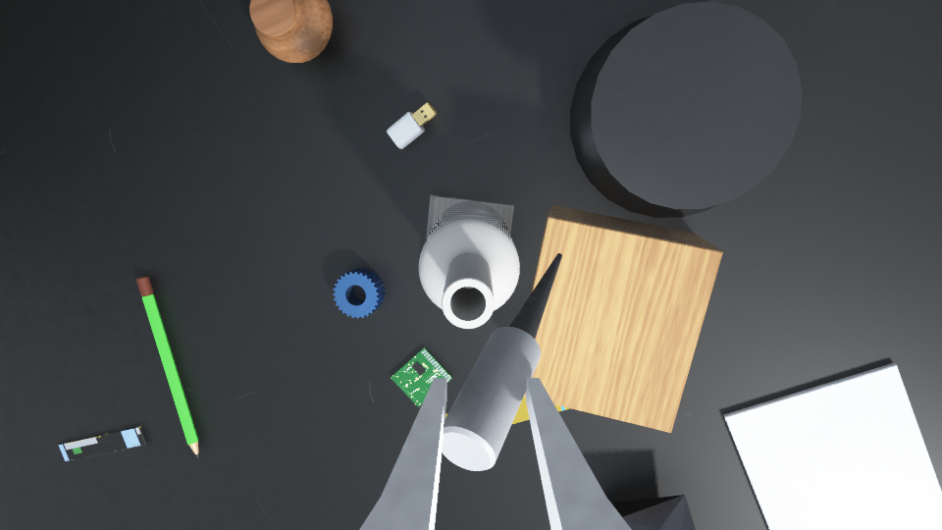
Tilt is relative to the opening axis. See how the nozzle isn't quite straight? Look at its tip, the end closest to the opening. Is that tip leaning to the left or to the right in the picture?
Right
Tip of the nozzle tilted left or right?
Right
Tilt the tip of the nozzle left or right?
Left
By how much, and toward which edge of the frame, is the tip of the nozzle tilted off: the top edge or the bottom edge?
22.9° toward the top edge
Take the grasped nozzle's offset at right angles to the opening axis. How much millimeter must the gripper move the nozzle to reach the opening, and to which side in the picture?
33.2 mm to the left
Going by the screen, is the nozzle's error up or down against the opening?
The error is up on the screen.
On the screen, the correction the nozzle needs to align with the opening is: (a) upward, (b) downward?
(b) downward
